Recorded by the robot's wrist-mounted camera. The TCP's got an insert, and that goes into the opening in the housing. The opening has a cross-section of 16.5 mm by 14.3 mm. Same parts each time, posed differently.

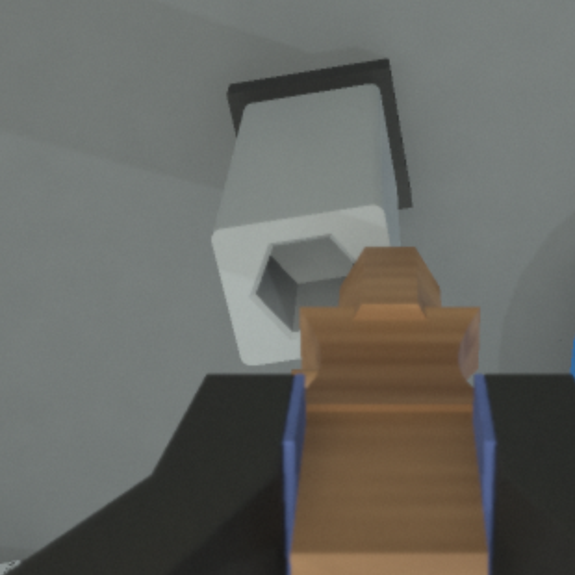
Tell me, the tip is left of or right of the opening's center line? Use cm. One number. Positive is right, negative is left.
1.14

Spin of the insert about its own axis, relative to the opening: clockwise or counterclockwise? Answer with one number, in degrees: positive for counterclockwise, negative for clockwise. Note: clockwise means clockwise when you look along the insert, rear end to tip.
-9

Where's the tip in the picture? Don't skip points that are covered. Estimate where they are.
(390, 285)

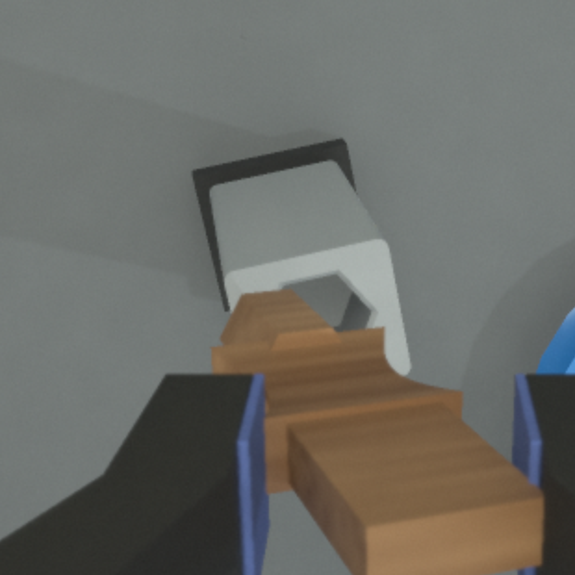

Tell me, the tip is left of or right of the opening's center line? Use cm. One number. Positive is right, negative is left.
-0.77

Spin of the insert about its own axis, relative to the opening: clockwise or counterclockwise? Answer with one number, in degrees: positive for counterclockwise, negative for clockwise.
-10

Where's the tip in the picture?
(266, 331)

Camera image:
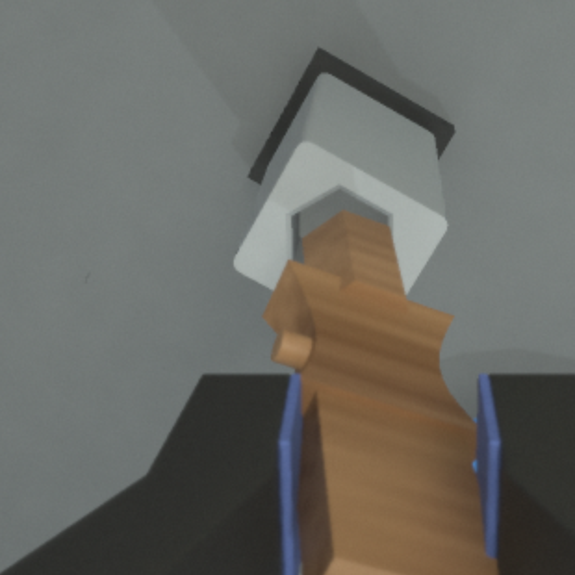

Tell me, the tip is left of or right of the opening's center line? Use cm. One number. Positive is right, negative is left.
0.13

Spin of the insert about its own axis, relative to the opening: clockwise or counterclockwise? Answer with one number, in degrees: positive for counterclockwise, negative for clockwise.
6

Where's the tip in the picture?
(348, 252)

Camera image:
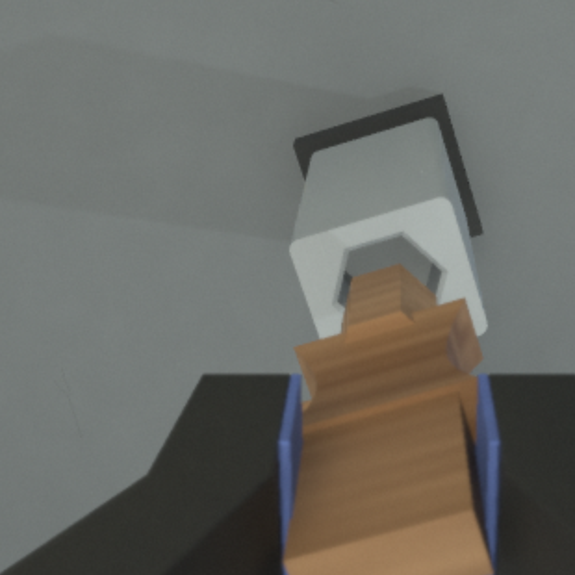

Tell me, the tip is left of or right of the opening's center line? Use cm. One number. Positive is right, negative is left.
-0.01

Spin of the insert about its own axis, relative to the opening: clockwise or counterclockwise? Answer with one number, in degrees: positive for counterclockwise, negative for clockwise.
0

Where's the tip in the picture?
(388, 307)

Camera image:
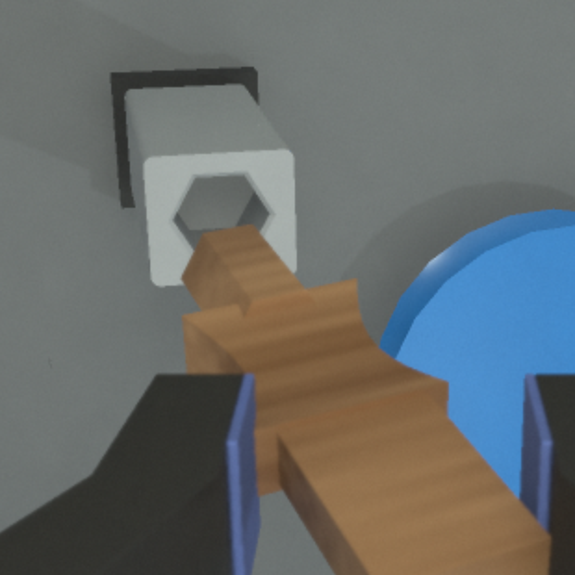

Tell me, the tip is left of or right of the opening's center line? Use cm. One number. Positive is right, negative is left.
-0.18

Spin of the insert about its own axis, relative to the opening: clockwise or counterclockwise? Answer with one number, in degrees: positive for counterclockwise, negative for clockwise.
3

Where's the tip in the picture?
(228, 266)
